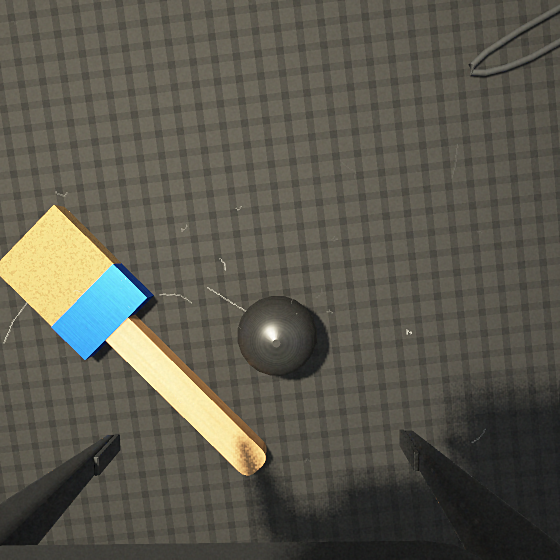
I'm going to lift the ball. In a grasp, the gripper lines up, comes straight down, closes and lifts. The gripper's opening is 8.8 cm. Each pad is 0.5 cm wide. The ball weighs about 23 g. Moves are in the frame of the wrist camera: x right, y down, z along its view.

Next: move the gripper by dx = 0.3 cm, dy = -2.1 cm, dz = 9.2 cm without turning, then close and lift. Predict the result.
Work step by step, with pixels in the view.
Open fingertips: (188, 338) and (357, 335)
Their height above the table: 2.5 cm
Way in: clear.
The fingers overlap it by 1.7 cm from their tips.
Width at the pads: 4.0 cm
Once gripped, the pads press on it about 10° from head-on.
Weight: about 23 g
Center of mass: (277, 335), 0.1 cm horizontally from the middle of where it's gripped
The pads can hold that.
Answer: It's held firmly, and lifts cleanly.

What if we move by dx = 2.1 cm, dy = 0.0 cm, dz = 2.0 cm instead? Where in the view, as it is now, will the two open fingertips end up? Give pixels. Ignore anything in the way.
(198, 421) and (443, 417)

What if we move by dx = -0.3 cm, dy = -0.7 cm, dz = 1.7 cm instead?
(128, 404) and (377, 400)

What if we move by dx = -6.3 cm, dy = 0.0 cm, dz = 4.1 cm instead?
(2, 405) and (217, 401)

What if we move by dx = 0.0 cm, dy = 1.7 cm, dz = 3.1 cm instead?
(148, 458) and (378, 455)
